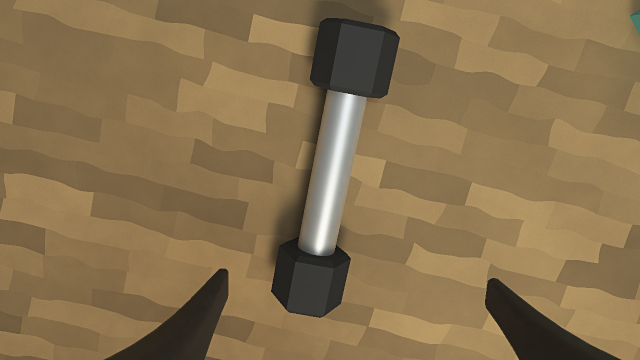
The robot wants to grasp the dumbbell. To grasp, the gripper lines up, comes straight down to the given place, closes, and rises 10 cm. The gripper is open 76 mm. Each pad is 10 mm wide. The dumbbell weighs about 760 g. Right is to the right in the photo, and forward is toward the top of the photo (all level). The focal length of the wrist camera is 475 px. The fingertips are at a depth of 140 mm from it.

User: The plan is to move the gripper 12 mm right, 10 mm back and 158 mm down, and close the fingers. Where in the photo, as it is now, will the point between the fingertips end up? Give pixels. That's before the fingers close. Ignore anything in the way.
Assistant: (358, 185)

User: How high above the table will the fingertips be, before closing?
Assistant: 18 mm

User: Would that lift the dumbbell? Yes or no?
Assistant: Yes

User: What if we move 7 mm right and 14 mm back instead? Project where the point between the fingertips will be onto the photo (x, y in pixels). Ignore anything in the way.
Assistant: (378, 330)

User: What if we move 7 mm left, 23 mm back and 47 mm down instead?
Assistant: (330, 285)
